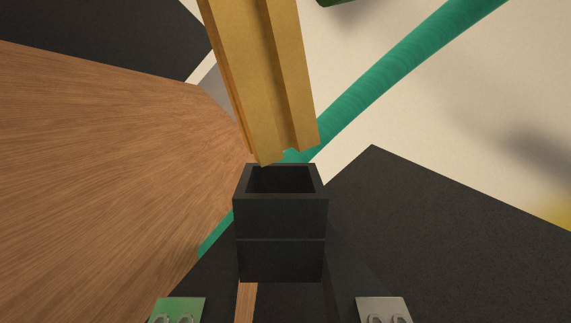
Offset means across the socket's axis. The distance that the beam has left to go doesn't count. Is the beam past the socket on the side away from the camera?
Yes

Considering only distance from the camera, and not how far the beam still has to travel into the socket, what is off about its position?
It is too far from the camera

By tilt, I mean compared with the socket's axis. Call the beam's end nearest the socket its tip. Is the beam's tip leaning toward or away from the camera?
It's leaning away from the camera.

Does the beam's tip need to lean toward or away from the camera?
It needs to lean toward the camera.

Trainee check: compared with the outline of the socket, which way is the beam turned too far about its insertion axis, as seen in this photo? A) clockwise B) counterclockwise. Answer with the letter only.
B

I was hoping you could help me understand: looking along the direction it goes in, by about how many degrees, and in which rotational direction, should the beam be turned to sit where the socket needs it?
21° clockwise

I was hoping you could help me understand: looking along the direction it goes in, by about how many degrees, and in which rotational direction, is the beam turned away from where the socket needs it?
21° counterclockwise

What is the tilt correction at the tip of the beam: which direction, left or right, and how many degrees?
Left, 14°

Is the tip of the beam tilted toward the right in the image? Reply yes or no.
yes
